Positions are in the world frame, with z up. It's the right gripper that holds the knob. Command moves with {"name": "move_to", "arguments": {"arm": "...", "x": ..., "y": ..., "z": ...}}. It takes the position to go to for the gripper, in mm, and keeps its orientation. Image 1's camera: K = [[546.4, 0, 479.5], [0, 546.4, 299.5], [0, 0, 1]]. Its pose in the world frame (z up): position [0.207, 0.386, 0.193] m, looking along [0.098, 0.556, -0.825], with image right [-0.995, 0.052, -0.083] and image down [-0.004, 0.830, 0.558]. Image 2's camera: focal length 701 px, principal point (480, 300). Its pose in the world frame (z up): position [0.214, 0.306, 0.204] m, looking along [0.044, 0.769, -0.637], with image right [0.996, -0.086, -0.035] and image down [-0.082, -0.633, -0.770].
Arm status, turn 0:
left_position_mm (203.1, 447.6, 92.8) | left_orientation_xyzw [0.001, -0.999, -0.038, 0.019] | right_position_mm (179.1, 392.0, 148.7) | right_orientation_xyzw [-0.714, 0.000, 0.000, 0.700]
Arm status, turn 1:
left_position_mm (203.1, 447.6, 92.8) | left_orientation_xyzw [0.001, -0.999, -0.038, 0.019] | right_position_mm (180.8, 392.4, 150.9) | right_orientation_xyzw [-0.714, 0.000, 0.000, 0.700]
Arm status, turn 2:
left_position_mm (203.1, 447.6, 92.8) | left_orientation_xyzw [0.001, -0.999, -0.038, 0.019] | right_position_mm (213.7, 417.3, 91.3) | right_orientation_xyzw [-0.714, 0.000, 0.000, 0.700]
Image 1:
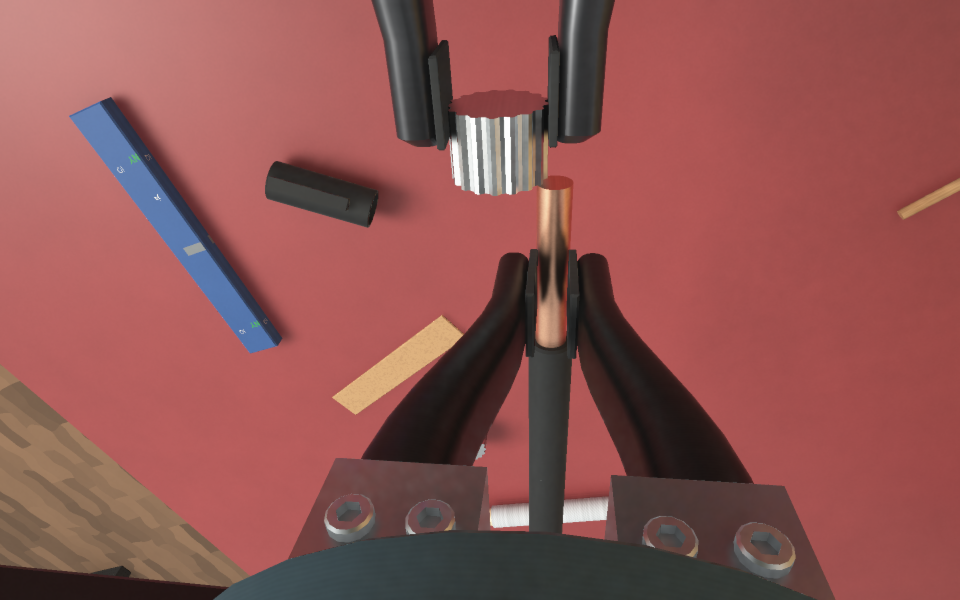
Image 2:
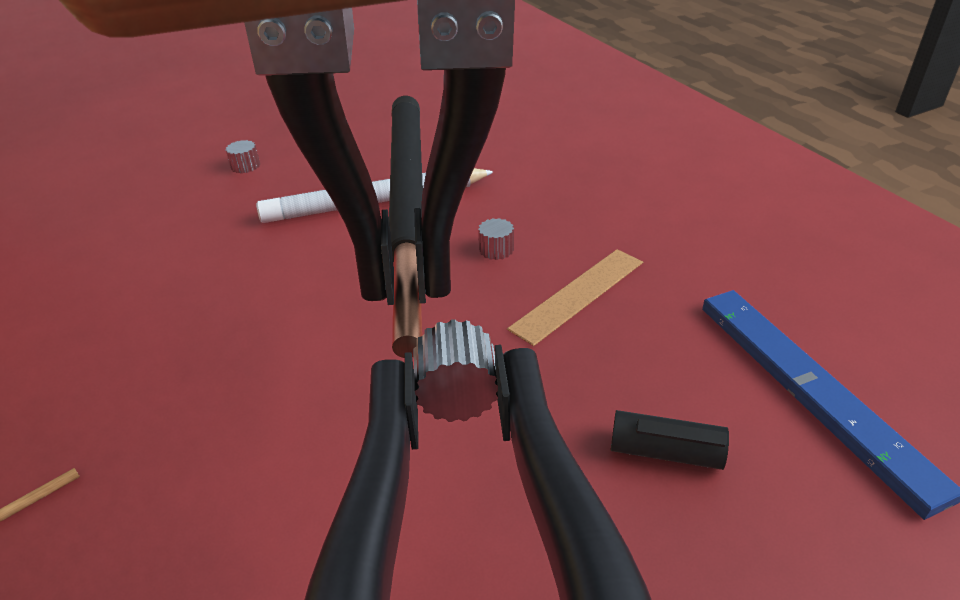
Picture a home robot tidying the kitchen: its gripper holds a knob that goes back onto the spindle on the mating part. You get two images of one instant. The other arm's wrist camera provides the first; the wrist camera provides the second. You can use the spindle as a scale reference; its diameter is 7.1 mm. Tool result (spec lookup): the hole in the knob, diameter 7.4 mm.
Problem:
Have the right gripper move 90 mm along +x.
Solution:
{"name": "move_to", "arguments": {"arm": "right", "x": 303.7, "y": 417.3, "z": 91.3}}
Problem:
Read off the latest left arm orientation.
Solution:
[0.001, -0.999, -0.038, 0.019]
